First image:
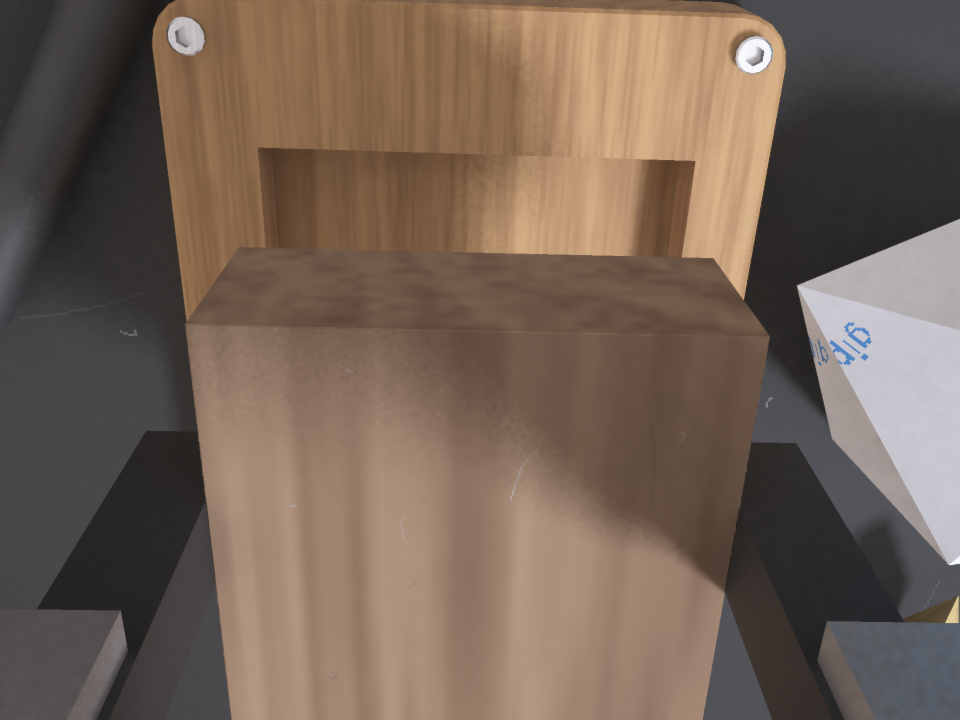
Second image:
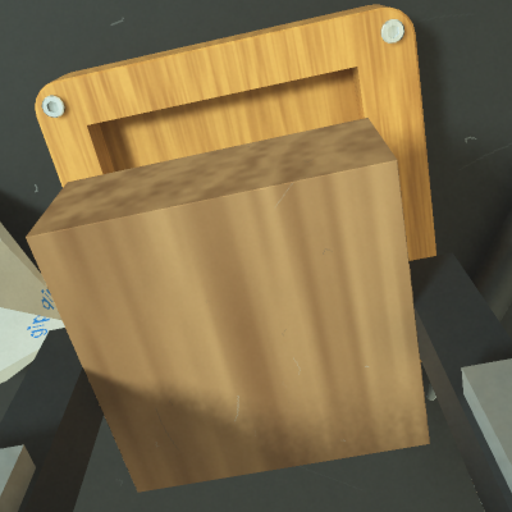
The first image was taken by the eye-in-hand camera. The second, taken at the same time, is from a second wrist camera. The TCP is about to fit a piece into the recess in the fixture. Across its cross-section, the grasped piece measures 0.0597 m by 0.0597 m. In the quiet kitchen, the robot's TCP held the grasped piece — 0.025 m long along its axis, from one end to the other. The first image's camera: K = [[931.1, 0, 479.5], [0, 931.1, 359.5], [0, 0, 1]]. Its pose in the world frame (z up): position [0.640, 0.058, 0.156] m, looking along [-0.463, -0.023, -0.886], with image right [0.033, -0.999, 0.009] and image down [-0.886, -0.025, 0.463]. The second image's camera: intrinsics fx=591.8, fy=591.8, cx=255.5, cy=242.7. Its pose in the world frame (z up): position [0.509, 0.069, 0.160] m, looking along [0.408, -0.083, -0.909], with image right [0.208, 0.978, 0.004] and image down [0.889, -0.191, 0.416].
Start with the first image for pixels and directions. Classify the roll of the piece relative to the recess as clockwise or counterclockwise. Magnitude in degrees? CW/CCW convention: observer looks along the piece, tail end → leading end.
0°
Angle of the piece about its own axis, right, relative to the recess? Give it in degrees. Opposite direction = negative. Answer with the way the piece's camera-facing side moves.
0
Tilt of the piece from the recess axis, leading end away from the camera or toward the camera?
Away
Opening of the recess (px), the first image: [471, 349]
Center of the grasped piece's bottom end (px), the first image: [471, 455]
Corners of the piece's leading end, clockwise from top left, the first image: [239, 246], [713, 257], [660, 626], [271, 620]
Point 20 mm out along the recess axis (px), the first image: [471, 409]
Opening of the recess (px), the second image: [249, 222]
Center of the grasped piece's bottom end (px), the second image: [248, 280]
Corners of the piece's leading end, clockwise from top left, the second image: [67, 181], [367, 117], [400, 364], [154, 408]
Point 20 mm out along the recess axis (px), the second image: [248, 254]
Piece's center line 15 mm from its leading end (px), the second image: [248, 320]
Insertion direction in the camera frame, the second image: [0.00, -0.42, 0.91]
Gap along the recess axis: 32.8 mm
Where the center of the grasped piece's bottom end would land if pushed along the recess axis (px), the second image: [249, 222]
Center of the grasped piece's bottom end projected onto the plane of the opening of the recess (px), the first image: [471, 349]
